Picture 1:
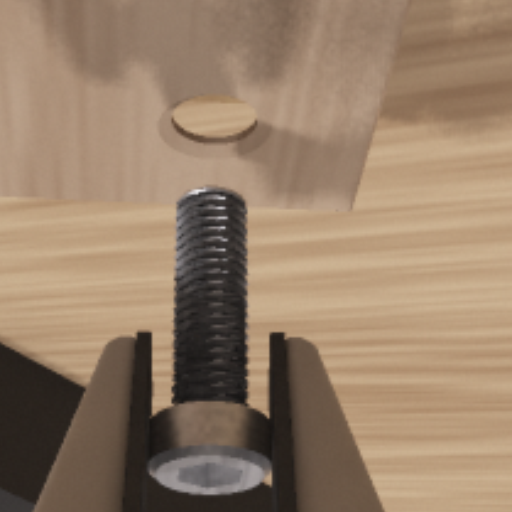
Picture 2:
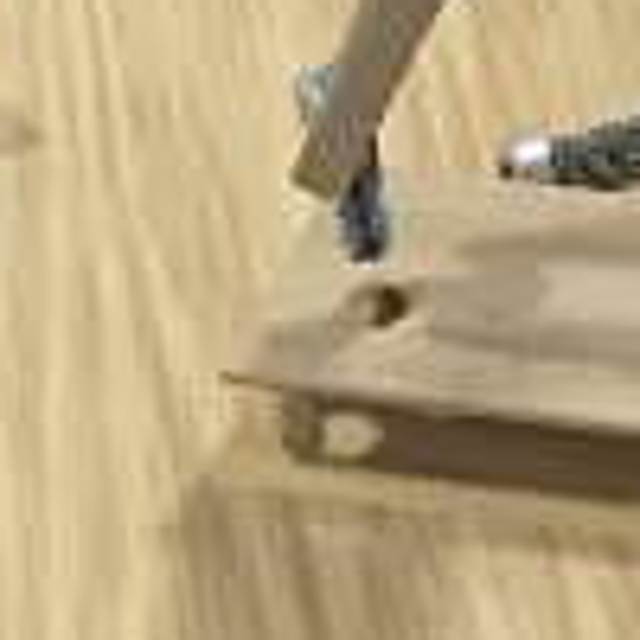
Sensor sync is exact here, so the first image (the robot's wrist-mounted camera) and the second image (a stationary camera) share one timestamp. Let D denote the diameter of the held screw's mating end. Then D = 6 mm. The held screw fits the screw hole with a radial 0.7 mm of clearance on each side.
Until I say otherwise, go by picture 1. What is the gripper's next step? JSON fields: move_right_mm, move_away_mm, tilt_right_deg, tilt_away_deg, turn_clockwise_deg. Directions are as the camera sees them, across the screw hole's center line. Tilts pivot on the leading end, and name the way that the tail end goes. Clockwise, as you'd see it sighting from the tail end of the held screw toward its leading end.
{"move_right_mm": 0.2, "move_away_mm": -0.2, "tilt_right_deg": 0, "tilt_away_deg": 0, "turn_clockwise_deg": 0}
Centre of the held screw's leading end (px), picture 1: [211, 203]
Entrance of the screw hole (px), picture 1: [214, 127]
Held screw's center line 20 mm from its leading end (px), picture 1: [210, 431]
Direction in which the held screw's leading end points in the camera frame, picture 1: [0.00, -0.87, 0.49]
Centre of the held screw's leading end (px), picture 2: [368, 247]
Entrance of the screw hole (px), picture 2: [378, 300]
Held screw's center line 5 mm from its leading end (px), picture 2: [361, 211]
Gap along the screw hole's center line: 7.4 mm
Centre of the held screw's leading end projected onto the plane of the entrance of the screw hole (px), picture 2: [377, 299]
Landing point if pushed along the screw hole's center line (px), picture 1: [212, 129]
